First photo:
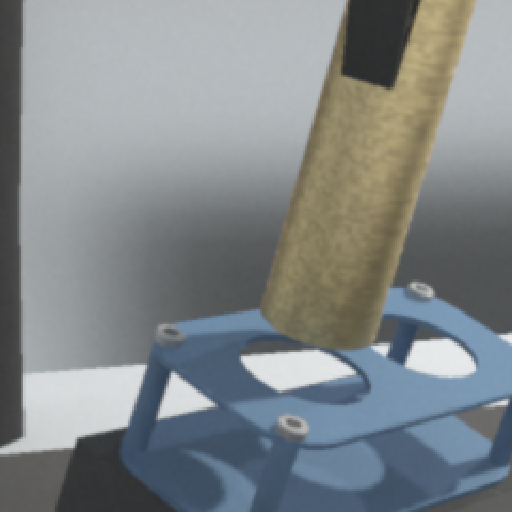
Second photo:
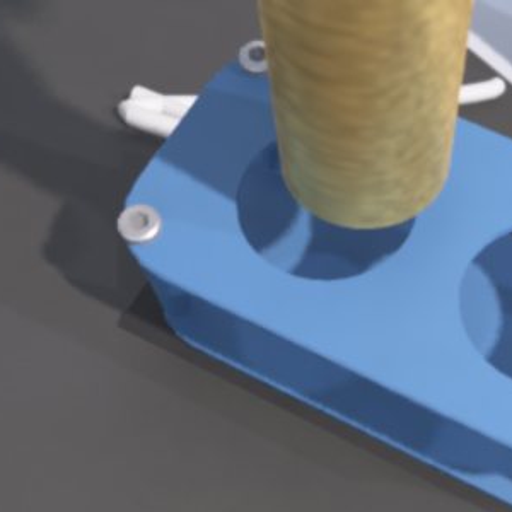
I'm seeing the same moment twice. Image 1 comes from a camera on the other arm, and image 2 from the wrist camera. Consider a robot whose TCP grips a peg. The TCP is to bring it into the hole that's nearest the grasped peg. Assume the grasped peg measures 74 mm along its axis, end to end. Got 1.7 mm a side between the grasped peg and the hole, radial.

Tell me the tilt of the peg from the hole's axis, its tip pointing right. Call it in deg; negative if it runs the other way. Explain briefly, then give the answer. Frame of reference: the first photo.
Tip at (318, 322)
30 mm back along its center line: (358, 184)
If it were straight, that would be at (364, 187)
The difference has a component of 7.0 px left
At about 5.15 px/mm, that's 7.0 / 5.15 = 1.4 mm
Its tail end leans asin(1.4 / 30) = 3° that way, so its tip points right
=> 3
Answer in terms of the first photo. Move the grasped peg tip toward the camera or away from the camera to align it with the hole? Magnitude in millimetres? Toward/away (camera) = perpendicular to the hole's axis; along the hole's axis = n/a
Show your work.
The first photo: tip at (318, 322), hole at (306, 368)
The second photo: tip at (365, 158), hole at (327, 200)
Let g be the gap along the axis, d the offset away from the first photo's camera, and s the offset to the right in the first photo
s ≈ -0.7 mm
In the first photo it looks 9.3 mm out along the axis: 0.91 g + 0.42 d = 9.3
In the second photo it looks 5.8 mm across the axis (right is positive): 1.0 d + 0.05 s = 5.8
Solving: g = 7.5 mm, d = 5.8 mm
=> toward, 5.8 mm
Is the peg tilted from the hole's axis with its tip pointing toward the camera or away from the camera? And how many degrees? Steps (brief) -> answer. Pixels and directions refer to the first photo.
Tip at (318, 322)
30 mm back along its center line: (358, 184)
If it were straight, that would be at (364, 187)
The difference has a component of 0.6 px away from the camera
At about 1.64 px/mm, that's 0.6 / 1.64 = 0.4 mm
Its tail end leans asin(0.4 / 30) = 1° that way, so its tip points toward the camera
=> toward, 1°
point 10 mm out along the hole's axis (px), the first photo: (321, 324)
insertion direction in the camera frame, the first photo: [-0.32, 0.91, 0.26]
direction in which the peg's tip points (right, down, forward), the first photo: [-0.28, 0.93, 0.25]
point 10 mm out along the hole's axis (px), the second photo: (323, 156)
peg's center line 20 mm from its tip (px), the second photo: (365, 41)
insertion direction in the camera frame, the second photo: [0.00, 0.33, 0.94]
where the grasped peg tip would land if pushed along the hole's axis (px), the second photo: (365, 191)
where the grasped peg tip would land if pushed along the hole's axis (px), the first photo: (306, 355)
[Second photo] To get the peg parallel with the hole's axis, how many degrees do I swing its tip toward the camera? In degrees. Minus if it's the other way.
-3
